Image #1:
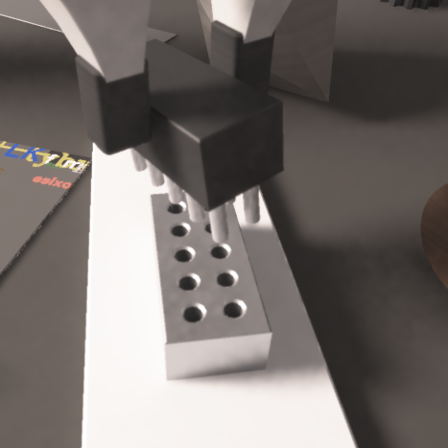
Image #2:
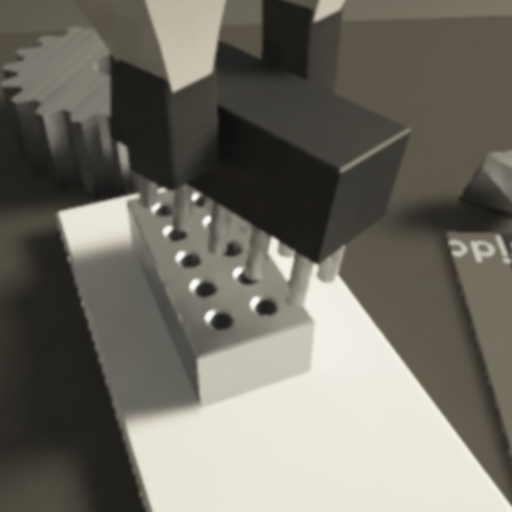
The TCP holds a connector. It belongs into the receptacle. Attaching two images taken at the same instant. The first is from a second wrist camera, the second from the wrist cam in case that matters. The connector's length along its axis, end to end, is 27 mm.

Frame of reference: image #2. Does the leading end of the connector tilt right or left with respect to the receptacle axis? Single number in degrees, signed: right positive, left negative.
-7
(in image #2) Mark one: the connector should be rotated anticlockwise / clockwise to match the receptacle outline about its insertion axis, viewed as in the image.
clockwise
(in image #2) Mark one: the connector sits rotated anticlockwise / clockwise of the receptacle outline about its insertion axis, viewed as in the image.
anticlockwise
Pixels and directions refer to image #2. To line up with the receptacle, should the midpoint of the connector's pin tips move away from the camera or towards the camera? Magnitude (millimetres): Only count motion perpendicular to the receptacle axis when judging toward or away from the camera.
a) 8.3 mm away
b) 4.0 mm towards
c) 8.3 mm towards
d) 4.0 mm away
a
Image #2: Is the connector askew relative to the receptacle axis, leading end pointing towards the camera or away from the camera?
towards
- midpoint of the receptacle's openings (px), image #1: [201, 252]
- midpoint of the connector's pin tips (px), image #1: [192, 191]
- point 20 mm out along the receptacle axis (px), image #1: [203, 180]
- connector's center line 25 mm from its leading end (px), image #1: [175, 88]
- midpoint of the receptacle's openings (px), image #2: [210, 253]
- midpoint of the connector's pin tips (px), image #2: [233, 238]
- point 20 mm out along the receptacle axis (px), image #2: [206, 160]
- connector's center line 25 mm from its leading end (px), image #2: [253, 98]
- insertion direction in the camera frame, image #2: [-0.01, 0.77, 0.64]
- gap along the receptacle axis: 10.3 mm
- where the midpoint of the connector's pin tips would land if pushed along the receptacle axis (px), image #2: [234, 283]
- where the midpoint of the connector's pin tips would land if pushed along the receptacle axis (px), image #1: [191, 225]
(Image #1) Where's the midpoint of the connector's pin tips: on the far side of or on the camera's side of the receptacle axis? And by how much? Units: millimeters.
far side, 8.8 mm
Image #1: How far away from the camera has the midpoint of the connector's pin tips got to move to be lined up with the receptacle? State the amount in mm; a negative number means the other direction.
-8.8
